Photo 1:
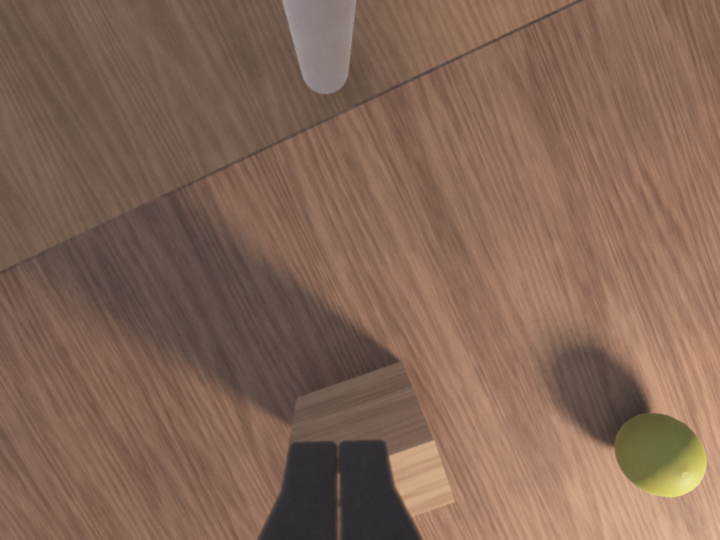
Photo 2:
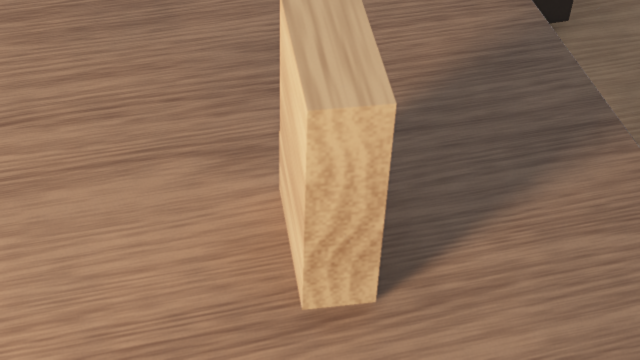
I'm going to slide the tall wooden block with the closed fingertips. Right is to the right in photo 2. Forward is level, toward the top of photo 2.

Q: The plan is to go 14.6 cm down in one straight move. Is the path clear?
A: Yes
